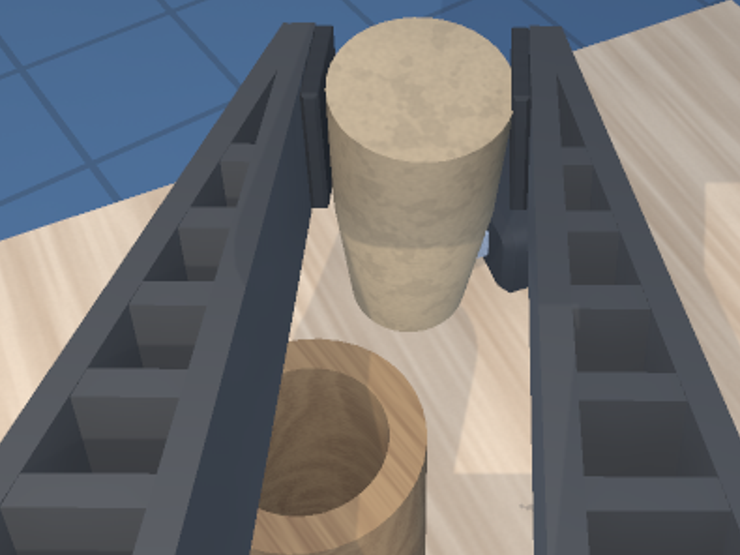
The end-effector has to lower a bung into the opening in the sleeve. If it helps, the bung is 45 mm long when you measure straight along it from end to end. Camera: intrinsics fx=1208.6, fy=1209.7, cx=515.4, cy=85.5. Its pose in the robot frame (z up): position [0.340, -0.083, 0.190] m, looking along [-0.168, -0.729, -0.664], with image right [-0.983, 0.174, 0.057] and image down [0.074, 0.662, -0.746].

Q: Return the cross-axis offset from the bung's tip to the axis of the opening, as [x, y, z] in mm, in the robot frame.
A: [16.3, 23.3, 0.0]
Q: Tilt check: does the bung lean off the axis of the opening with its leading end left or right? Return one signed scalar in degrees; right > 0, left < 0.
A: -2
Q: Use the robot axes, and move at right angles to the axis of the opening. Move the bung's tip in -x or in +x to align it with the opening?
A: +x
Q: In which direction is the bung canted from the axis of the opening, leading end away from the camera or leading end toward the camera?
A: Away
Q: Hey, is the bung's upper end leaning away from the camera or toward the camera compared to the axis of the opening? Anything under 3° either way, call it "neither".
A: Toward
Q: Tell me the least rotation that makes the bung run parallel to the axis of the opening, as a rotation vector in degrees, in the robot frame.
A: [8, 1, 0]
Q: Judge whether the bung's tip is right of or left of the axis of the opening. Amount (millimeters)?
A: 15.3 mm right
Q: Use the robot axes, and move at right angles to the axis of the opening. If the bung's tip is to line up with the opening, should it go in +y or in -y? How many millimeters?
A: 23.3 mm +y
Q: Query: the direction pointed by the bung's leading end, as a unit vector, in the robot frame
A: [0.02, -0.14, -0.99]
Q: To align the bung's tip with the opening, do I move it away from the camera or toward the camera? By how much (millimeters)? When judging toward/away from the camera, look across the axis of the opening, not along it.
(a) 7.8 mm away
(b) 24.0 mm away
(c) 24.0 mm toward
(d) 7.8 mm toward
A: c
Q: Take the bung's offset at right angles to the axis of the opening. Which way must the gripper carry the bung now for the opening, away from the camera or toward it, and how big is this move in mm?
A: Toward the camera, 24.0 mm.
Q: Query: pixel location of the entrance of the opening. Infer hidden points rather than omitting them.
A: (305, 438)
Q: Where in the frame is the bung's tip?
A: (408, 281)
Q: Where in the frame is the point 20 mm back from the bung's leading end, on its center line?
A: (414, 204)
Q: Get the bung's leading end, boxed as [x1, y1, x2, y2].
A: [352, 234, 464, 332]
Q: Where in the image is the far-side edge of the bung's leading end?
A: (405, 234)
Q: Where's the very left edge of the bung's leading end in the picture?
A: (352, 285)
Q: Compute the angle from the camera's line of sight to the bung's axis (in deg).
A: 31
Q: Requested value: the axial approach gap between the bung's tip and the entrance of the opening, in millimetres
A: 1.3
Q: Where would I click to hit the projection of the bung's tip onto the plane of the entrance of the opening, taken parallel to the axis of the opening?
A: (408, 287)
